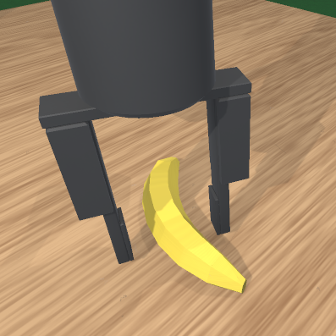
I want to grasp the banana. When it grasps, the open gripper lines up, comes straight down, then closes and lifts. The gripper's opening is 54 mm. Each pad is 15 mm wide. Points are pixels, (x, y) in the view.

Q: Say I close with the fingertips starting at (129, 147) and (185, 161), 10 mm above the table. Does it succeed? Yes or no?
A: No
